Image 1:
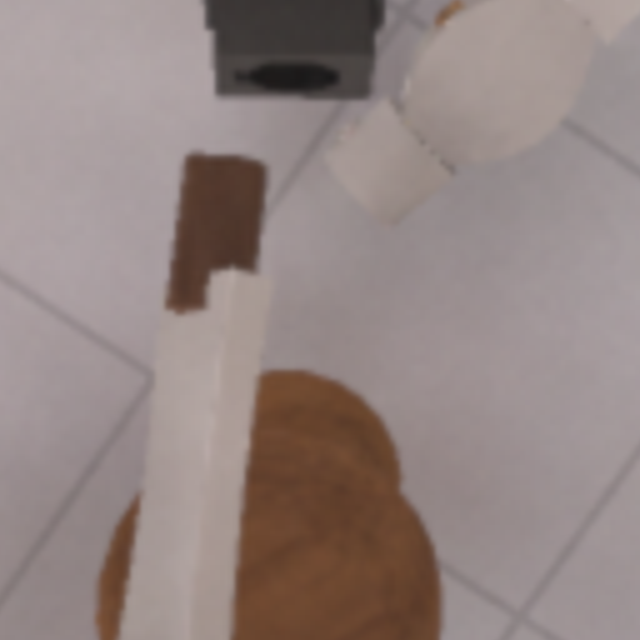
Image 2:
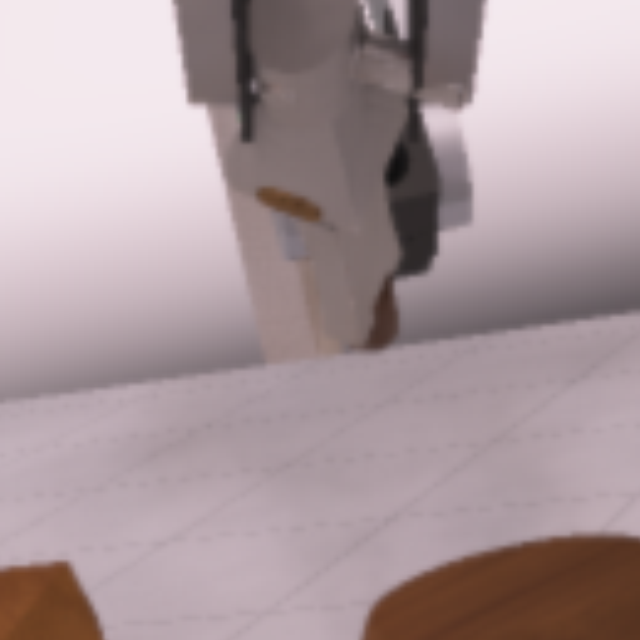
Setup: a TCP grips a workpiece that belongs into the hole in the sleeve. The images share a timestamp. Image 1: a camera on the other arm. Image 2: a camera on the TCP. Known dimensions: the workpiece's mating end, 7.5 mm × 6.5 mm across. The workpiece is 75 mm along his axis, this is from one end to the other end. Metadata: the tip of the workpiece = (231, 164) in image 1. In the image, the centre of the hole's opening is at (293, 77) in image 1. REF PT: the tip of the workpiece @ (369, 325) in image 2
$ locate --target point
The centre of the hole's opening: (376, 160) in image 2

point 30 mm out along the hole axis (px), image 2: (383, 31)
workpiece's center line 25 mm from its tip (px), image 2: (352, 242)
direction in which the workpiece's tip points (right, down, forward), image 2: [0.06, 0.41, 0.91]
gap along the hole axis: 1.2 mm
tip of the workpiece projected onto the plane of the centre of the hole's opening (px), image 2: (369, 329)
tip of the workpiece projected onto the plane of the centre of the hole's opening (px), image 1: (232, 151)

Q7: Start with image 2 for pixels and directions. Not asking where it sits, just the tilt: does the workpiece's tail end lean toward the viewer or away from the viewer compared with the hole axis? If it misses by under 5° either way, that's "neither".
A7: neither

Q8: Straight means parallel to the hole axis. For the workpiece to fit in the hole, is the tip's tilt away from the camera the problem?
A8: Yes

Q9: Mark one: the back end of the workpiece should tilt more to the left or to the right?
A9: right

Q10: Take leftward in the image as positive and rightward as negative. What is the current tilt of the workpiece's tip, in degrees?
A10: -5°

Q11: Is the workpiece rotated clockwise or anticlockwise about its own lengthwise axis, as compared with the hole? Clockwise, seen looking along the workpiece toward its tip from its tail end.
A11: clockwise

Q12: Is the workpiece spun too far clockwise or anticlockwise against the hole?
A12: clockwise

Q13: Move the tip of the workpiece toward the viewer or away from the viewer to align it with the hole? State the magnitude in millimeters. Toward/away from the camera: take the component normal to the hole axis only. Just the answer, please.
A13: away, 20.2 mm
